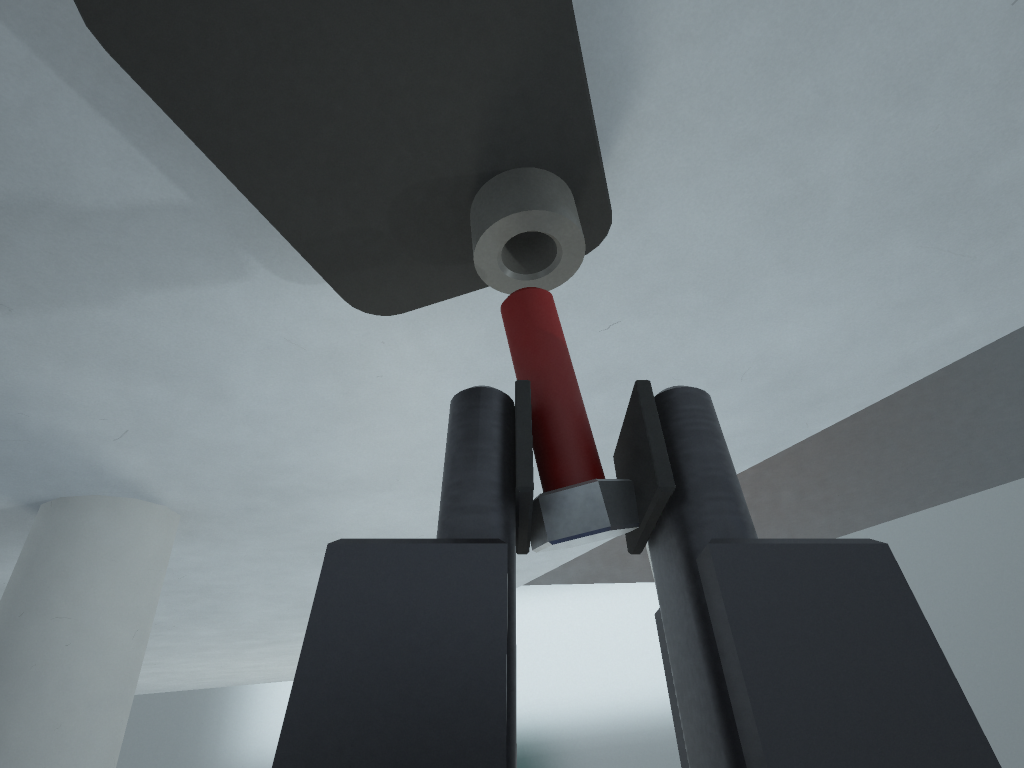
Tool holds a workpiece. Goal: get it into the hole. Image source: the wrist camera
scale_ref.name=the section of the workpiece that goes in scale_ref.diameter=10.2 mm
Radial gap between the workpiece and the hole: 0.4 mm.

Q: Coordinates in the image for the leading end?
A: [525, 299]

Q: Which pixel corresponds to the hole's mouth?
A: [529, 256]

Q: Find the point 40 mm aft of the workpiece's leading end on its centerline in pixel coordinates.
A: [580, 511]

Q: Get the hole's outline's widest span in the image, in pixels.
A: 57 px

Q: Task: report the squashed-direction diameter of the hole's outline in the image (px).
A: 42 px

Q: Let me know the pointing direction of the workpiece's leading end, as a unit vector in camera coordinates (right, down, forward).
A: [-0.21, -0.90, 0.39]

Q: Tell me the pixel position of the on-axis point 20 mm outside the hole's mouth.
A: [543, 339]

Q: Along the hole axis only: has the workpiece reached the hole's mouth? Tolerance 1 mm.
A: No

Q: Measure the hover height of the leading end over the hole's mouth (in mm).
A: 8.2 mm

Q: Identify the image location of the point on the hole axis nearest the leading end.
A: [535, 288]

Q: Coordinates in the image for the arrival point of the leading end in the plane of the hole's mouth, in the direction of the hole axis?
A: [520, 268]

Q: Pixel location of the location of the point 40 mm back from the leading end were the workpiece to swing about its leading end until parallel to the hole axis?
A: [557, 505]

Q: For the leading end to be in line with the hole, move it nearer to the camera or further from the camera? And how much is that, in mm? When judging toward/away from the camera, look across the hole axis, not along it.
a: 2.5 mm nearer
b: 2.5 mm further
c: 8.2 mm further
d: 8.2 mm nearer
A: a

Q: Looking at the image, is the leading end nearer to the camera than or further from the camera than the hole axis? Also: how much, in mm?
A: Further, 2.5 mm

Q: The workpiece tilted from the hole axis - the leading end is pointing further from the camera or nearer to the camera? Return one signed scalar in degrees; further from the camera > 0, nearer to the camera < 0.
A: -9

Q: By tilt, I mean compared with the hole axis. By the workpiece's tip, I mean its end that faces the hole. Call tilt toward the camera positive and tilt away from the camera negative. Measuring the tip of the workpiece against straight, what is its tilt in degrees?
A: +9°

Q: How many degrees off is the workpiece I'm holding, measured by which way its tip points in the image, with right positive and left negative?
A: -5°
